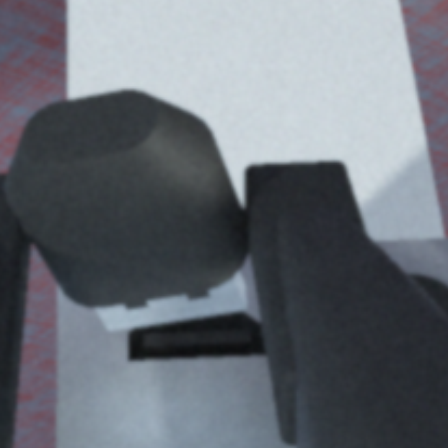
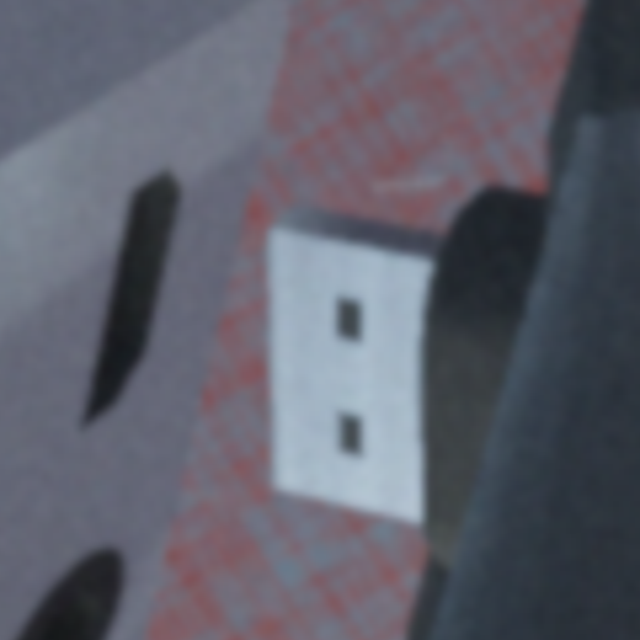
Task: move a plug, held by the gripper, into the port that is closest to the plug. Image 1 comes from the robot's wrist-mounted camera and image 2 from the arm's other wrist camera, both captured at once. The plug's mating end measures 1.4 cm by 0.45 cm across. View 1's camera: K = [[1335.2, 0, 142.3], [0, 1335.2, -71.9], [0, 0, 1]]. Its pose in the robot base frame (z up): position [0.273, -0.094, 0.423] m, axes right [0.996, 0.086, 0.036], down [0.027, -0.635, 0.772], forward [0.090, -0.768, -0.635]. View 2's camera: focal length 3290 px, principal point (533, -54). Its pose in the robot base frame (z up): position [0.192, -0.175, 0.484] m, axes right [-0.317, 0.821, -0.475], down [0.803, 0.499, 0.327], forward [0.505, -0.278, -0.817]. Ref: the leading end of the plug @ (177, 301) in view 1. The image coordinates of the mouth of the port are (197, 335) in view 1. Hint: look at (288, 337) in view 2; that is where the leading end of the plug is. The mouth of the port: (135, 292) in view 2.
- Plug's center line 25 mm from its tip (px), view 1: (105, 158)
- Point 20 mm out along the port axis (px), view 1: (200, 248)
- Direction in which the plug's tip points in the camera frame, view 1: [0.26, 0.68, 0.68]
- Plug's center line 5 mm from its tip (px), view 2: (384, 358)
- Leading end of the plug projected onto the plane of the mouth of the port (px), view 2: (143, 257)
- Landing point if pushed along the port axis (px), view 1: (176, 335)
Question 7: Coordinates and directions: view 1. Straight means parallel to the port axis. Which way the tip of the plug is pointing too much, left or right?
It points too much to the right.
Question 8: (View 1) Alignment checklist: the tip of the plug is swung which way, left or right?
right
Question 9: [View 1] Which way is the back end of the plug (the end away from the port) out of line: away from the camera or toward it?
Away from the camera
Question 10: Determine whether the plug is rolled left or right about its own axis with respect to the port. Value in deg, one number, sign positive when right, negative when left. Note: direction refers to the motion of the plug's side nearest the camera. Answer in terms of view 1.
0
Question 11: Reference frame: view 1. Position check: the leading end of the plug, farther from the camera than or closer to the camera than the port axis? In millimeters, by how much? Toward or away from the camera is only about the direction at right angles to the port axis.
Closer, 0.1 mm
